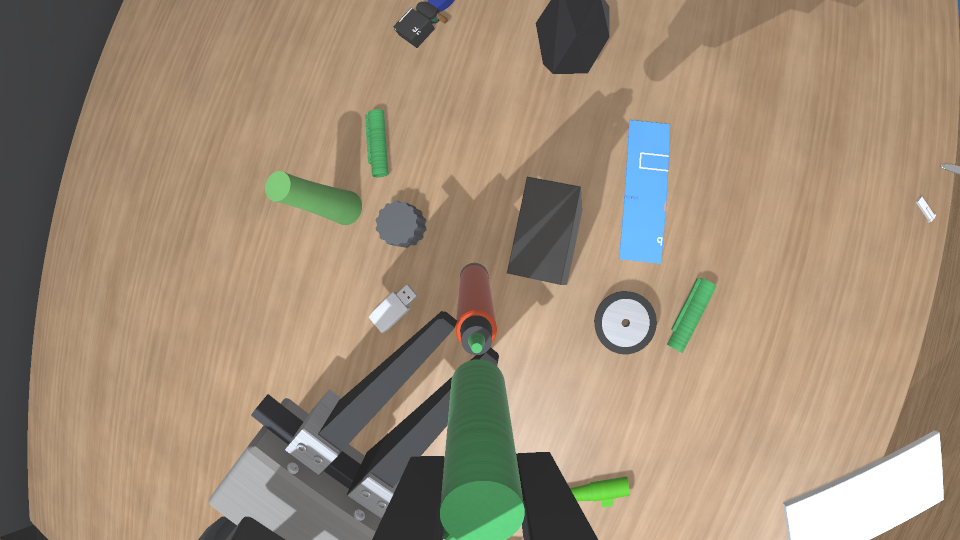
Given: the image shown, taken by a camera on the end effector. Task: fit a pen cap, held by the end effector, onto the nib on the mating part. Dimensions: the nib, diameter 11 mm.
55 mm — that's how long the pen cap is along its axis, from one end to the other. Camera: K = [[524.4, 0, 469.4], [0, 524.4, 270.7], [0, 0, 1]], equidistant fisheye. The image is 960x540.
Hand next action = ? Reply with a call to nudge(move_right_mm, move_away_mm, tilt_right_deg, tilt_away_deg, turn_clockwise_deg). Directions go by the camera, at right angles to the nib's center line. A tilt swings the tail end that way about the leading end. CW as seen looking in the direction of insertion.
nudge(0.0, 0.1, 0, 0, 0)
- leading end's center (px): [478, 383]
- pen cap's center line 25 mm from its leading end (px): [479, 429]
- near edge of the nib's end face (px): [476, 343]
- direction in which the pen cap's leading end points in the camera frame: [0.00, -0.19, 0.98]
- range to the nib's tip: 16.2 cm
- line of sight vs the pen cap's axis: 23°
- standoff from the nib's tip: 28.1 mm
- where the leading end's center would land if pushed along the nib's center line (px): [476, 347]
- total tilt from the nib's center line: 0°
